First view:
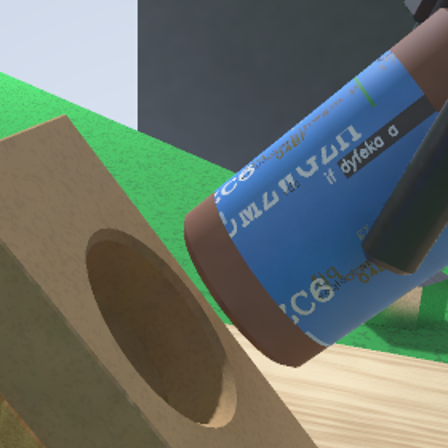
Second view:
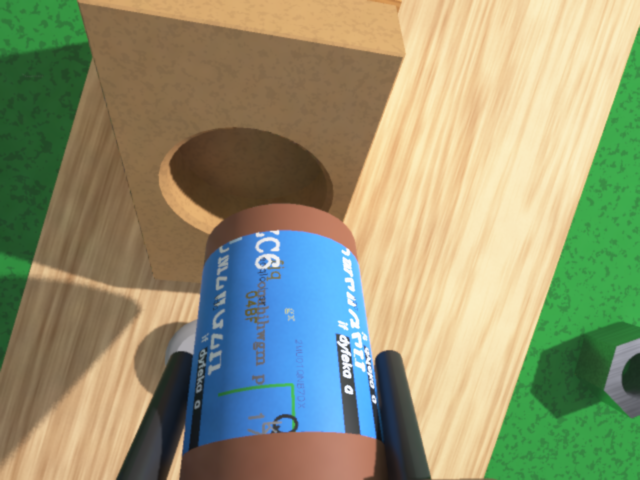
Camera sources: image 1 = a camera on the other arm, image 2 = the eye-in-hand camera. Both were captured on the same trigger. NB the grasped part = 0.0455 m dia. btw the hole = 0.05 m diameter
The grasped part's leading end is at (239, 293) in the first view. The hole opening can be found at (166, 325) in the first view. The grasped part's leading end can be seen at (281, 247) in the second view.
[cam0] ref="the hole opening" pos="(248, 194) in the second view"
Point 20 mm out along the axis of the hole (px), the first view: (234, 280)
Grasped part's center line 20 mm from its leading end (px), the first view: (306, 244)
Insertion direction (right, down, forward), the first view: [-0.78, 0.49, 0.39]
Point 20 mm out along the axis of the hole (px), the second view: (241, 247)
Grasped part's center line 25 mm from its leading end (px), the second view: (283, 321)
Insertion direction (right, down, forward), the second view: [0.00, -0.82, 0.57]
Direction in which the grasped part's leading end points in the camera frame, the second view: [-0.07, -0.80, 0.60]
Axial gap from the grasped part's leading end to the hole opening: 15.2 mm
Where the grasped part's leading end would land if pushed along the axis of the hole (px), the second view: (284, 209)
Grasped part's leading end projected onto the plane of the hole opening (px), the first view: (191, 326)
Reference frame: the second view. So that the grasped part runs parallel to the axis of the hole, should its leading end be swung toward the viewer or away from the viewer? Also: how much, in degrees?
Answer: 2 degrees toward
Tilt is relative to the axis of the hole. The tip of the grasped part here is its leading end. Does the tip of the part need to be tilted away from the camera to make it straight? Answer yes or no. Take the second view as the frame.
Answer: no
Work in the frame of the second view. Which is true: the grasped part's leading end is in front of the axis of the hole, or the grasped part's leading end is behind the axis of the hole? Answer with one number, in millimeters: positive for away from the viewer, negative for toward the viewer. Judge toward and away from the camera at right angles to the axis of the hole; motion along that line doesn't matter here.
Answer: 5.8
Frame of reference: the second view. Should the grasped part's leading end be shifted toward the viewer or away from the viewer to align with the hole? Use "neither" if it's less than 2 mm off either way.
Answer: Toward
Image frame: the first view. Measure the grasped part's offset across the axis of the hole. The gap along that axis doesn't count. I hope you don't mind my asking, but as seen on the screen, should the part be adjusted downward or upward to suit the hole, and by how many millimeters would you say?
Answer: Upward, 3.3 mm
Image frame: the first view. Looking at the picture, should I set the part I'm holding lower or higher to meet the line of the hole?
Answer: higher
